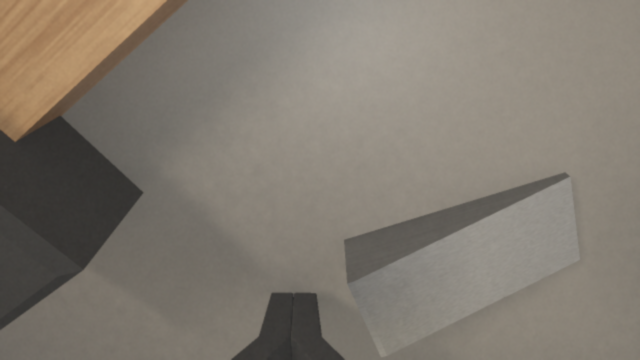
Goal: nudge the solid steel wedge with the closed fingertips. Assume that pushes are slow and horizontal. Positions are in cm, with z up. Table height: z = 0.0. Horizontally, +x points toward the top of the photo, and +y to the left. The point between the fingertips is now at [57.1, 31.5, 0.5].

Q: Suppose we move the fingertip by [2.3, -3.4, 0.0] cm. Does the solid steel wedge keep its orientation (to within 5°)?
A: No
